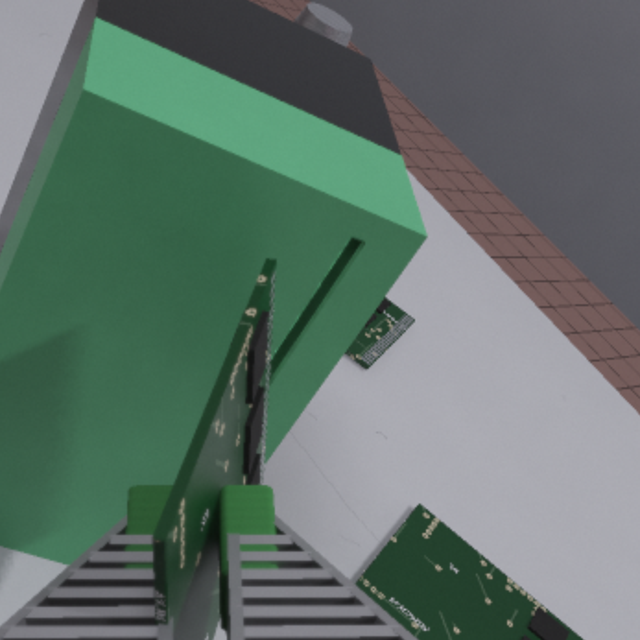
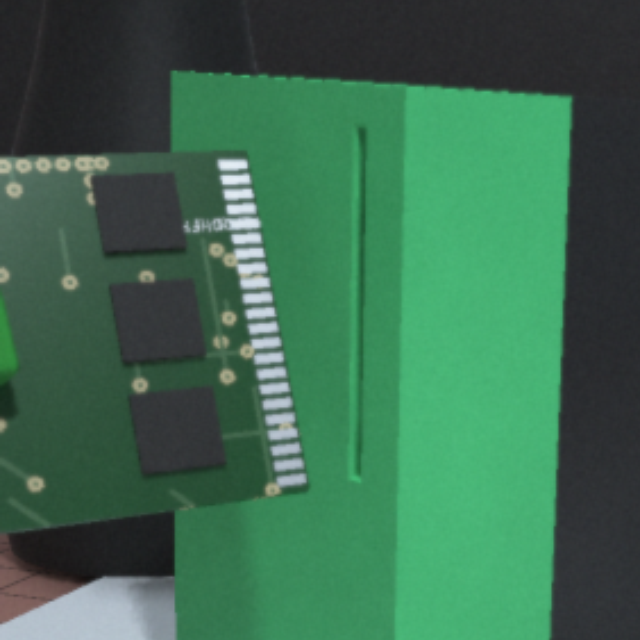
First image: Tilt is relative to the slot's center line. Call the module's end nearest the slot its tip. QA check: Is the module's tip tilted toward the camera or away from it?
The tip is tilted 5° away from the camera.
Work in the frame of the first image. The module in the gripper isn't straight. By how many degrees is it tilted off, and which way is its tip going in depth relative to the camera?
5°, tip away from the camera
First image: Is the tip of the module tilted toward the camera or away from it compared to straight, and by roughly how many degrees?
Away from the camera, 5°
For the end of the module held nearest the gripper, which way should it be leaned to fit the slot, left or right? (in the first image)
right
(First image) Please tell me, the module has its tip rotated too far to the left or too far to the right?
Too far to the right.
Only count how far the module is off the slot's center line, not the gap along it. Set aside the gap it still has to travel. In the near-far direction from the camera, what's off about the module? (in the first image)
It's too near the camera.
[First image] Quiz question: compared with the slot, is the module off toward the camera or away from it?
Toward it
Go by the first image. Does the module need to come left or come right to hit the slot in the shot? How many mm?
Right, 4.7 mm
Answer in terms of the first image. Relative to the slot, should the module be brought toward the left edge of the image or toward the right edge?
It should be brought toward the right edge.
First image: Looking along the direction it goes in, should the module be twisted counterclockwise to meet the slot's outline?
No.
